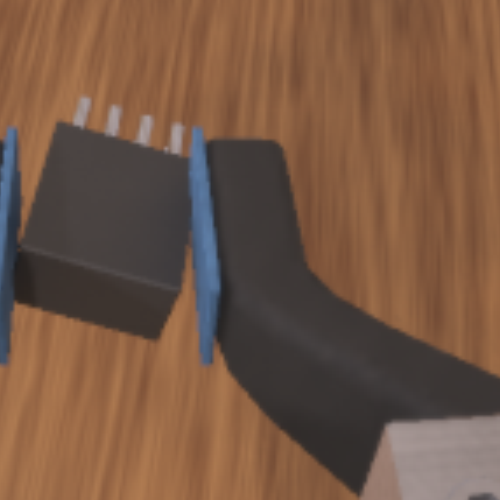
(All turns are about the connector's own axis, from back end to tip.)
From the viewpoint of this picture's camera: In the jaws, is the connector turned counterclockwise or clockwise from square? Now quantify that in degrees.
14 deg clockwise

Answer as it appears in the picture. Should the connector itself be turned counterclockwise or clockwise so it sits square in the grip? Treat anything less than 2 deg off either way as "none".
Counterclockwise

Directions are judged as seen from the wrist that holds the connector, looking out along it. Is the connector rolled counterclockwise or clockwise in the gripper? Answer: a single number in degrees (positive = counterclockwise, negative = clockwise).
-14
